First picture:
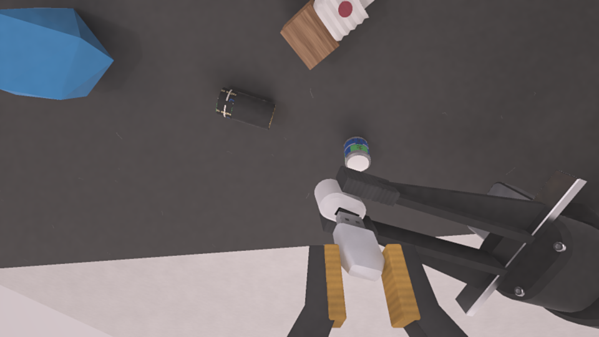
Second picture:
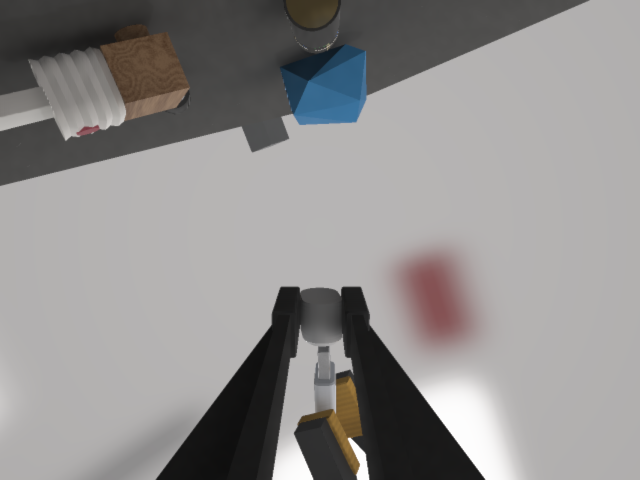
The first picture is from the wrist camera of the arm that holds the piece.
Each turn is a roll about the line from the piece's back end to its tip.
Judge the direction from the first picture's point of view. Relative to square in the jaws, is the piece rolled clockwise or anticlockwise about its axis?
Clockwise
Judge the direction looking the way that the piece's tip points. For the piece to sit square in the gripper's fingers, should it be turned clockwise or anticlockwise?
Anticlockwise
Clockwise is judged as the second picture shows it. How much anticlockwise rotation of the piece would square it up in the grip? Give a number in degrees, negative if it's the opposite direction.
-17
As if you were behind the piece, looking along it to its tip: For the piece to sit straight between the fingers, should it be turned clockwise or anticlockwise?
Anticlockwise
